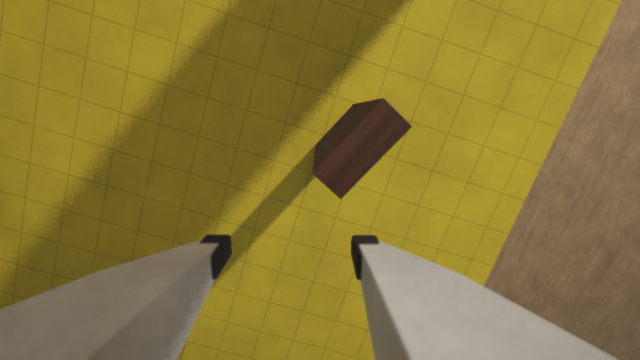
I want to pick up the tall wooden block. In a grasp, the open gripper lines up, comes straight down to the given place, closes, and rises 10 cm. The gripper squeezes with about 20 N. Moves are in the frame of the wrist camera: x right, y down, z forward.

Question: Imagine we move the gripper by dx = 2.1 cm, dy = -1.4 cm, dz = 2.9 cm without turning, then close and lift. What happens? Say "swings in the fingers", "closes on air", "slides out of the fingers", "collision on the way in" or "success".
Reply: slides out of the fingers
